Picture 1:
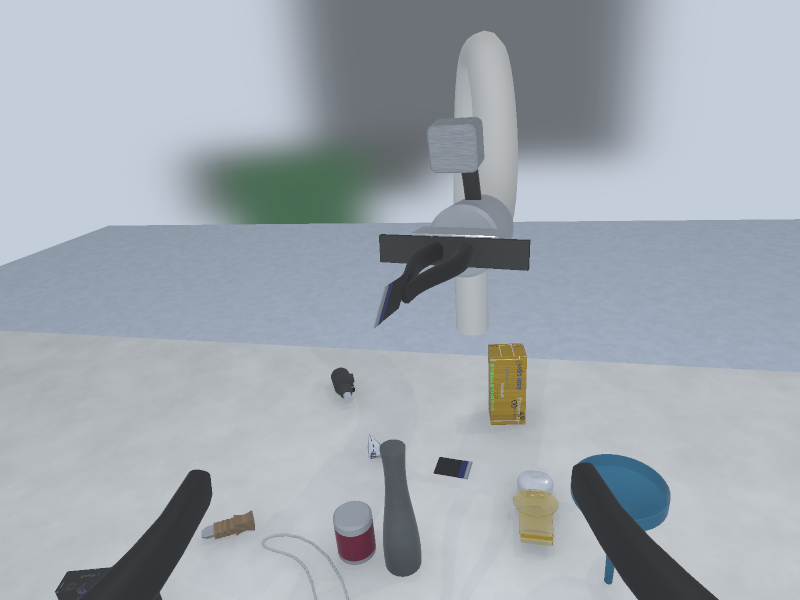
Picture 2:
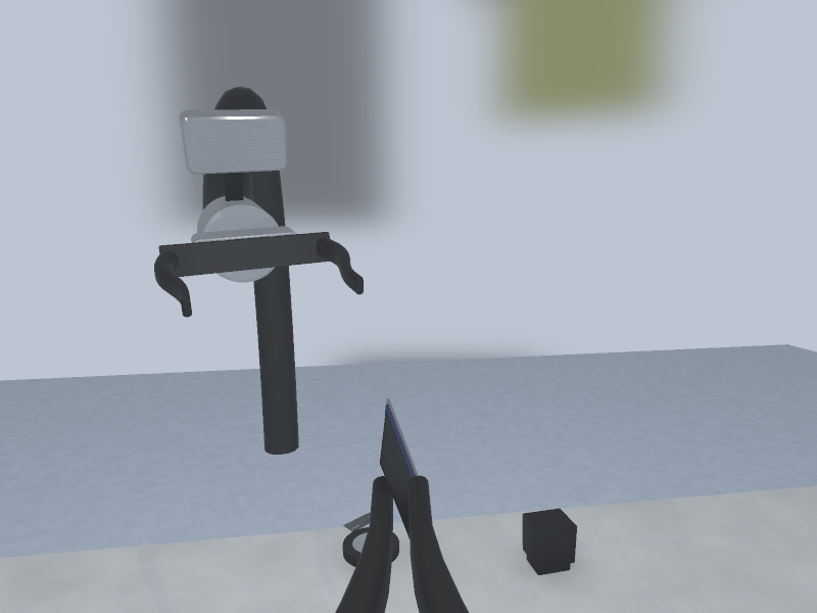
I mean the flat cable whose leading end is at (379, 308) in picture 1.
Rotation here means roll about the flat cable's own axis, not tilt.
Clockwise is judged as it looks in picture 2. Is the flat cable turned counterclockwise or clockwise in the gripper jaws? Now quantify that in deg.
18° counterclockwise
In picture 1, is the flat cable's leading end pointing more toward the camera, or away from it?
toward
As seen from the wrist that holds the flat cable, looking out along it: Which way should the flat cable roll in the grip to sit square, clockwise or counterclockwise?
clockwise
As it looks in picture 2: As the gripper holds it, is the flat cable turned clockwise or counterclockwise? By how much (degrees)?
18° counterclockwise
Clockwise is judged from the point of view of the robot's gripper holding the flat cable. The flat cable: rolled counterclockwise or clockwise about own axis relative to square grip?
counterclockwise
